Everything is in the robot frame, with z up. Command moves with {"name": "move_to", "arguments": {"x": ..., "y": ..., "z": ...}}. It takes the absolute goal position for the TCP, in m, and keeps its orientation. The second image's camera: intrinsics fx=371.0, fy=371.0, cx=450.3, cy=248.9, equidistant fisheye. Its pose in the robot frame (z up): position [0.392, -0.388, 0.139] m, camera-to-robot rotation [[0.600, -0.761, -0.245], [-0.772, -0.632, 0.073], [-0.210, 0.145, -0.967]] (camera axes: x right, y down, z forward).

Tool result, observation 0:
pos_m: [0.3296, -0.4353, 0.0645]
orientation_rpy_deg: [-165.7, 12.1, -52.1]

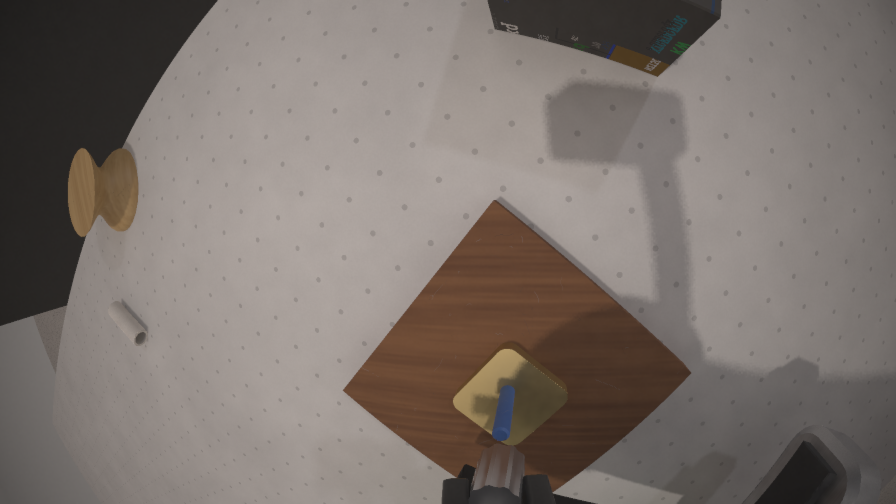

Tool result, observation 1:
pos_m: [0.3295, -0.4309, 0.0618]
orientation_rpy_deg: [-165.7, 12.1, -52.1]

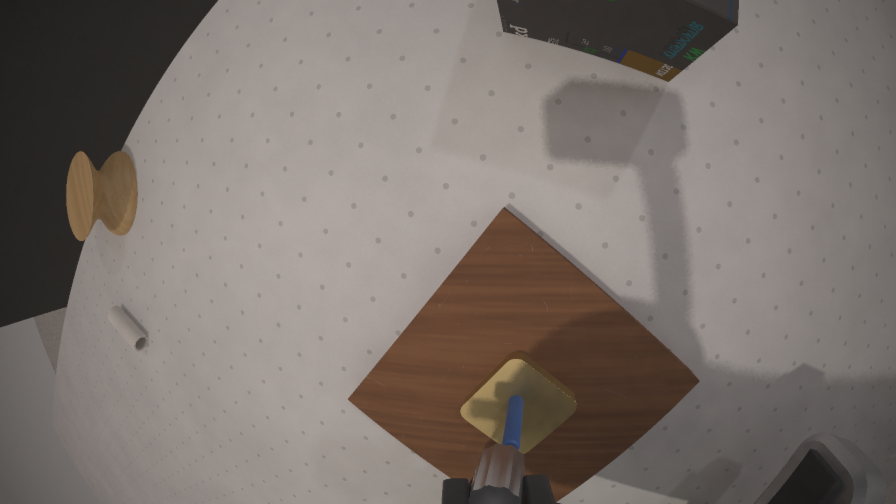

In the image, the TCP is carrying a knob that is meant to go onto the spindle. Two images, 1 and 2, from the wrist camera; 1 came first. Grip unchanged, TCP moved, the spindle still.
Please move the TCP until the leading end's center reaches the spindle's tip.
{"name": "move_to", "arguments": {"x": 0.3307, "y": -0.4325, "z": 0.0549}}
